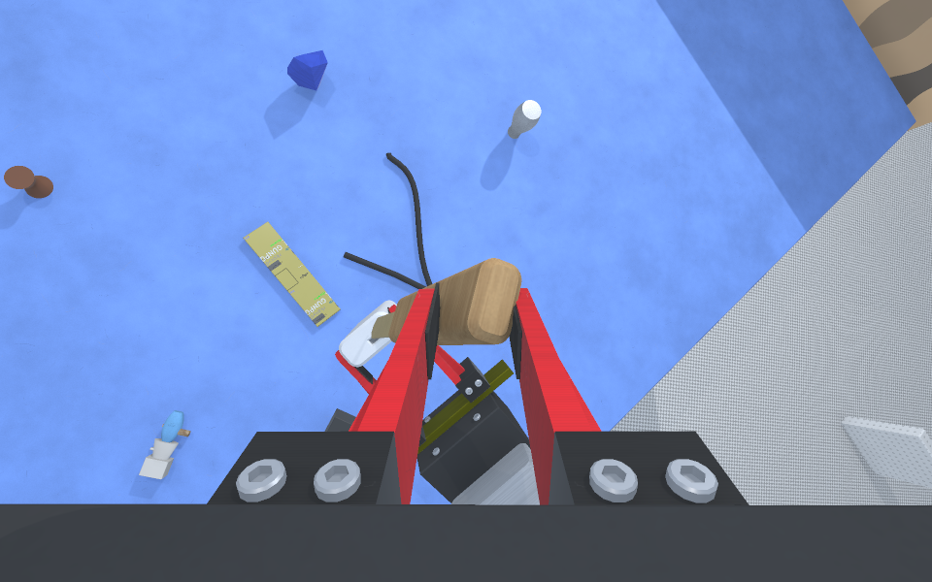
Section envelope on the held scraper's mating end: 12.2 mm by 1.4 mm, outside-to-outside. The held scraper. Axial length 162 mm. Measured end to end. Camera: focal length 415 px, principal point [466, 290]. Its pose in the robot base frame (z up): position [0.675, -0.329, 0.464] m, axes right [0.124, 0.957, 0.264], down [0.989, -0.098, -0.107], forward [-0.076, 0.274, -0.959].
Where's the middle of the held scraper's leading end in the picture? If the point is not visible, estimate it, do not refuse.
[373, 328]

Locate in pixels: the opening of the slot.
[379, 335]

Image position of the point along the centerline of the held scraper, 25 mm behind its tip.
[381, 326]

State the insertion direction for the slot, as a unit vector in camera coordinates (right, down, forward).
[-0.11, -0.08, 0.99]

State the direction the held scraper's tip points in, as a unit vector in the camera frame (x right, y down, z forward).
[-0.39, 0.13, 0.91]

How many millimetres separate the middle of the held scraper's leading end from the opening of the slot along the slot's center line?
Hard to tell from nearly end-on: about 0 to 14 mm. A side view would help.

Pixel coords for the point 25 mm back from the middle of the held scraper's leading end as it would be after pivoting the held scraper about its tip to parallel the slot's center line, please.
[367, 337]

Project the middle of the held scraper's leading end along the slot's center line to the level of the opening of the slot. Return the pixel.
[373, 328]

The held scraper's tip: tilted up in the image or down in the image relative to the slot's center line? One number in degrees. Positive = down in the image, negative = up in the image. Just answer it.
12

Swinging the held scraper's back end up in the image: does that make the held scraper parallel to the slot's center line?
No

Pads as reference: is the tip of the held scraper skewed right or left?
Left

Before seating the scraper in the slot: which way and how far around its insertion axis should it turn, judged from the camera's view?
clockwise 32°

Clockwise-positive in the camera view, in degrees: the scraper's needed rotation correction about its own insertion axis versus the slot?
32°

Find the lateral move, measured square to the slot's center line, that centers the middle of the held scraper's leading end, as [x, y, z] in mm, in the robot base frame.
[4.6, 3.0, -0.3]

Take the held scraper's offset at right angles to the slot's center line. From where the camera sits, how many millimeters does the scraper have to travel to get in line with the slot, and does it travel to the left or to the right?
3.4 mm, to the right

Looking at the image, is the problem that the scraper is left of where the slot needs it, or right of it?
It's left of it.

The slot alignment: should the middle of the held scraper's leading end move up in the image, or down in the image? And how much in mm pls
4.4 mm down

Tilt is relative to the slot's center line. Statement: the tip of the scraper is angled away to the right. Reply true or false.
false

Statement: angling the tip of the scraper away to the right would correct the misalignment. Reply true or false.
true

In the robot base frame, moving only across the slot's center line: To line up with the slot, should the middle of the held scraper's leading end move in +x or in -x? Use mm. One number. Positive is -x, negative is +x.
-4.6

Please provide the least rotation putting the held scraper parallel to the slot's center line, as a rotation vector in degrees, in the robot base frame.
[18, 10, -1]

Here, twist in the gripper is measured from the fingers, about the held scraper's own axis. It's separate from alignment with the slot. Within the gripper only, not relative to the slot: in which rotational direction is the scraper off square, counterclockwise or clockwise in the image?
Clockwise
